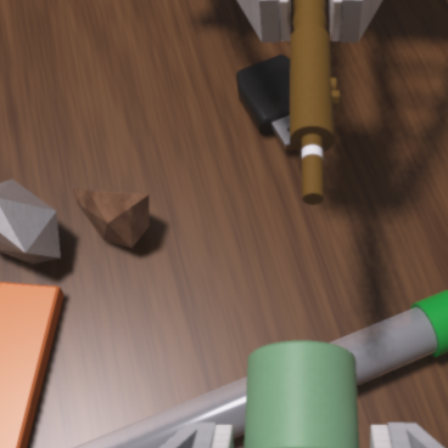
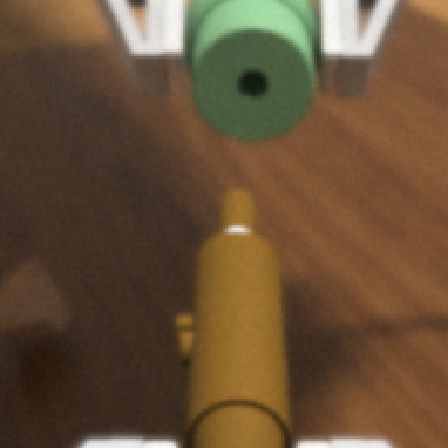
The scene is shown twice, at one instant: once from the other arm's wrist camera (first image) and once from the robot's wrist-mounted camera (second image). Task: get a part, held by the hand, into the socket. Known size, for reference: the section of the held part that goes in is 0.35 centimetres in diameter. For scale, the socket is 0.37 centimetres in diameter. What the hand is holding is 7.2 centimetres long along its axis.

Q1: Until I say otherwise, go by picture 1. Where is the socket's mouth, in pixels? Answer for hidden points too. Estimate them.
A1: (301, 357)
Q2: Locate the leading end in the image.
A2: (313, 199)
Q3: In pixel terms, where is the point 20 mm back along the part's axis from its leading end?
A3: (311, 105)
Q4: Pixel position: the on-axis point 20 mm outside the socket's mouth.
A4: (301, 227)
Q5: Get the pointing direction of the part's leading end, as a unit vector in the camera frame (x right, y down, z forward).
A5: [0.01, 0.82, -0.58]
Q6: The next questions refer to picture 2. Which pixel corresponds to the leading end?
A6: (236, 204)
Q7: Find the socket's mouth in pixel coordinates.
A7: (252, 85)
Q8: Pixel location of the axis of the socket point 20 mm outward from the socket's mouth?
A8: (254, 149)
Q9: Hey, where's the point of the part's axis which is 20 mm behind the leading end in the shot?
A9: (237, 317)
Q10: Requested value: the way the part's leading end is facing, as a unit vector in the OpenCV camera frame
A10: [-0.02, -0.32, 0.95]
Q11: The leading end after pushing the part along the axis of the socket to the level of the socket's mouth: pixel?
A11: (237, 109)
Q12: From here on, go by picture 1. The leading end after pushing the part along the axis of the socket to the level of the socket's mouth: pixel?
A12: (314, 364)
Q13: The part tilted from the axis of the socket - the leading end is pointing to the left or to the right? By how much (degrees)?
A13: 0°
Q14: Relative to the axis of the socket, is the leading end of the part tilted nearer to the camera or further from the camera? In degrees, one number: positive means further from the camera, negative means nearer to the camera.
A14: -4
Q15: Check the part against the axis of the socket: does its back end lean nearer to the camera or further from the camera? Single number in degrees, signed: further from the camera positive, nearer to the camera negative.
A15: +4
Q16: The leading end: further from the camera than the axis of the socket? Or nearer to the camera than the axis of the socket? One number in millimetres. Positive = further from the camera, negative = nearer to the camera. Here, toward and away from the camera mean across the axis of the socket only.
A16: +3.0
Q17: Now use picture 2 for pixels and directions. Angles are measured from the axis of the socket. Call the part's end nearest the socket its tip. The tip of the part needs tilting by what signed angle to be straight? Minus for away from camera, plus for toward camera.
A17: -4°
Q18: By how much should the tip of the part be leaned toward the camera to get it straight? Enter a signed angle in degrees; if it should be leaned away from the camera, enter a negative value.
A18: -4°
